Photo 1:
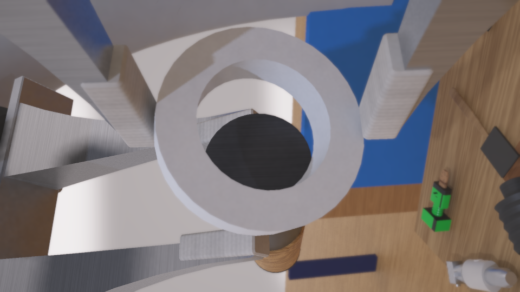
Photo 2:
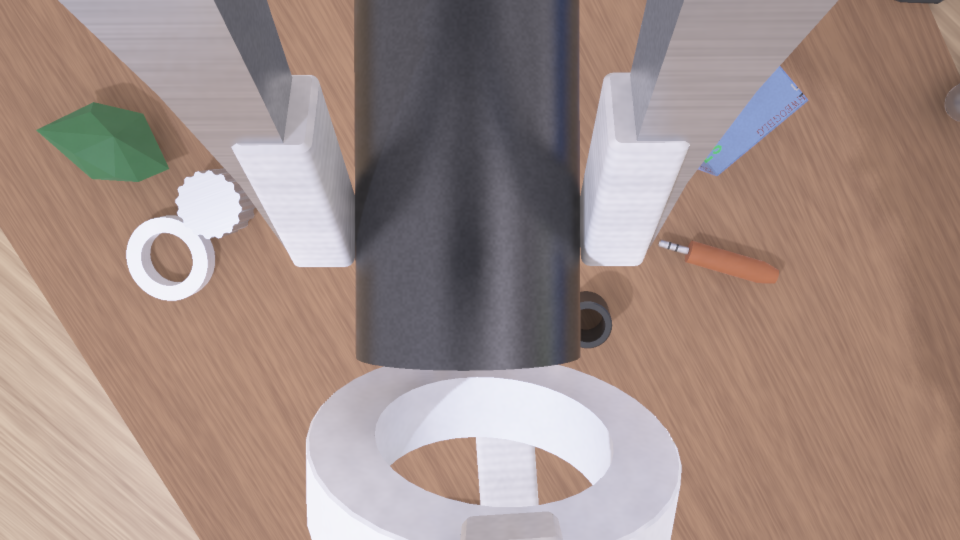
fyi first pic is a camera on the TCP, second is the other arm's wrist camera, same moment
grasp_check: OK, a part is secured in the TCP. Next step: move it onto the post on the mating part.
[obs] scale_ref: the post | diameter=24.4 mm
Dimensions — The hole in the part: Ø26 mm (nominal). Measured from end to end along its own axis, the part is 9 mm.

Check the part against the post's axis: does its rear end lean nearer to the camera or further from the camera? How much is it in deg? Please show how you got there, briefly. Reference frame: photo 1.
Leading end at [254, 136]
10 mm back along its center line: [268, 119]
If it were straight, that would be at [250, 115]
The difference has a component of 6.4 px nearer to the camera
At about 4.92 px/mm, that's 6.4 / 4.92 = 1.3 mm
Its rear end leans asin(1.3 / 10) = 7° that way, so its leading end points further from the camera
Answer: 7° nearer

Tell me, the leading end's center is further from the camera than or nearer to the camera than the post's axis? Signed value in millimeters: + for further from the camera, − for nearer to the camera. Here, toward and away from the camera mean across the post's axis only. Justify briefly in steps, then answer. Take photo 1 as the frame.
Photo 1: leading end at [254, 136], post at [257, 162]
Photo 2: leading end at [494, 432], post at [468, 355]
Let g be the gap along the axis, d the offset away from photo 1's camera, and s the offset to the right in photo 1
s ≈ 0.6 mm
In photo 1 it looks 5.4 mm out along the axis: 0.33 g + 0.94 d - 0.01 s = 5.4
In photo 2 it looks 8.5 mm out along the axis: 0.99 g + 0.02 d - 0.12 s = 8.5
Solving: g = 8.6 mm, d = 2.7 mm
Answer: +2.7

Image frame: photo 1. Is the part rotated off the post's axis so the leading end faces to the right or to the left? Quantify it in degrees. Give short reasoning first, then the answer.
Leading end at [254, 136]
10 mm back along its center line: [268, 119]
If it were straight, that would be at [250, 115]
The difference has a component of 16.6 px to the right
At about 5.44 px/mm, that's 16.6 / 5.44 = 3.1 mm
Its rear end leans asin(3.1 / 10) = 18° that way, so its leading end points to the left
Answer: 18° left

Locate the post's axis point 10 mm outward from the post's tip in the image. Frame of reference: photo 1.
[253, 146]

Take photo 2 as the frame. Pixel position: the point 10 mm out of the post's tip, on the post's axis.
[468, 446]

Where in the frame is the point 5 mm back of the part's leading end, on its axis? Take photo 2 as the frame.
[491, 471]

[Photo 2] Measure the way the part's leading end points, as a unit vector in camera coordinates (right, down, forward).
[0.07, -0.94, -0.33]

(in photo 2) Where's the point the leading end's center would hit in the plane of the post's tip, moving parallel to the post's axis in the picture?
[494, 354]

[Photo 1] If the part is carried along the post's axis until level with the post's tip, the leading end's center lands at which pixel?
[257, 150]
